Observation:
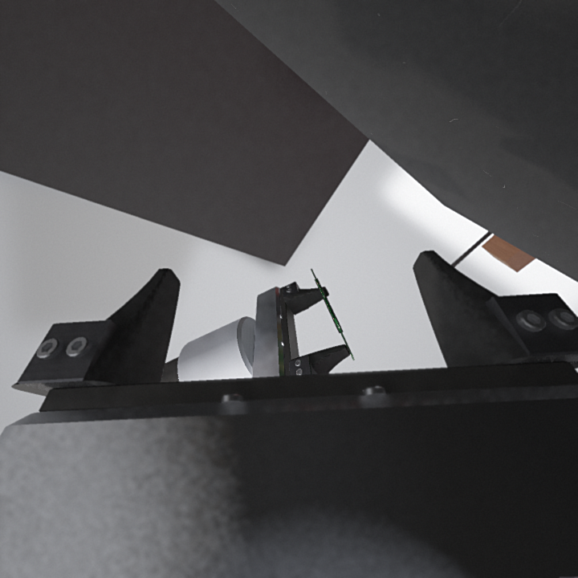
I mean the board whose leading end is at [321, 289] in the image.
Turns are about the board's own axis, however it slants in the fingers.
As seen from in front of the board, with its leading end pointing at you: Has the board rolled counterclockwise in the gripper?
Yes

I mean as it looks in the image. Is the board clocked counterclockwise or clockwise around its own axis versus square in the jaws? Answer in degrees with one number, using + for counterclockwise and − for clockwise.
5.0
